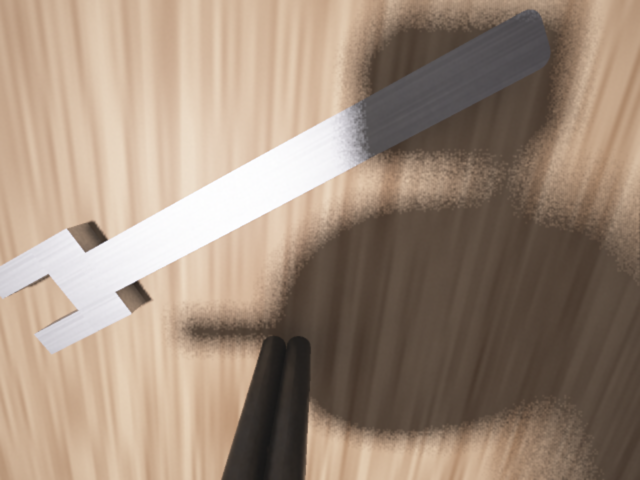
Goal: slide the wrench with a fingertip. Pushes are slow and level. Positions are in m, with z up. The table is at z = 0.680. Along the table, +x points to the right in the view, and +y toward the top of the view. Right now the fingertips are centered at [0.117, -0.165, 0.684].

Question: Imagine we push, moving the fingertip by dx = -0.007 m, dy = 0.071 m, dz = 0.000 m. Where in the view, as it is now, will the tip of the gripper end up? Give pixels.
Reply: [252, 118]

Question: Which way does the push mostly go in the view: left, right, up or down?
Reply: up

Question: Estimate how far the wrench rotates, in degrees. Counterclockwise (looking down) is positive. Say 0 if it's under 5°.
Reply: 18

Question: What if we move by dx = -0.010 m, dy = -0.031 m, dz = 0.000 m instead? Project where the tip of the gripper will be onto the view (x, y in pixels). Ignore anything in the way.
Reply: [259, 432]

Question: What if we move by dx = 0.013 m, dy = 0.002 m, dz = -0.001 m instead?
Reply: [328, 347]
